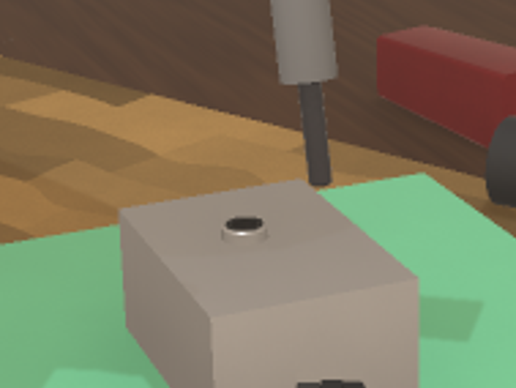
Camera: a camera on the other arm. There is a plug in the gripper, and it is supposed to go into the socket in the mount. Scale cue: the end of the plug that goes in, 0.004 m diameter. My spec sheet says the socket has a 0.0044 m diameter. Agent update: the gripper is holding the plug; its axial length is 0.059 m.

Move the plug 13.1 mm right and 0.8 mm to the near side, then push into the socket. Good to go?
Not yet. That move goes the wrong way. Tilt the plug's back end 5 degrees right and 10 degrees to the near side, pivoting on its tip. Shift the plug 13.1 mm left and 0.8 mm to the near side. Then slide it straight in.
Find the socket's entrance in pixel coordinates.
[244, 224]
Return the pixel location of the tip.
[321, 185]
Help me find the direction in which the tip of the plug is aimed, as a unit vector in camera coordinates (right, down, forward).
[0.12, 0.98, 0.17]
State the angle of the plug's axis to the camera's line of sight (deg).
79 degrees
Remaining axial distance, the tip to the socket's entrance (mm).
6.3 mm
